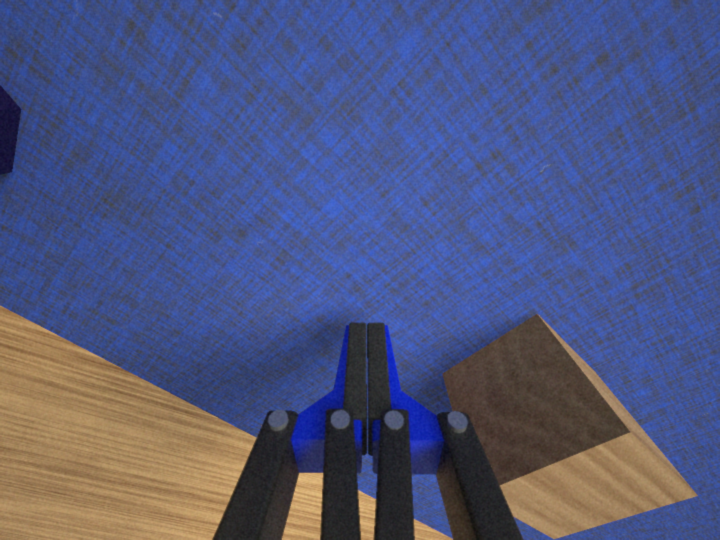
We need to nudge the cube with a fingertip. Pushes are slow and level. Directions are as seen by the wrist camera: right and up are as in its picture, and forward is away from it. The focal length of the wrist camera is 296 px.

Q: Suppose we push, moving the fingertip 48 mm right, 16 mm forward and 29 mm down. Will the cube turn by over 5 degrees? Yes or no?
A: Yes
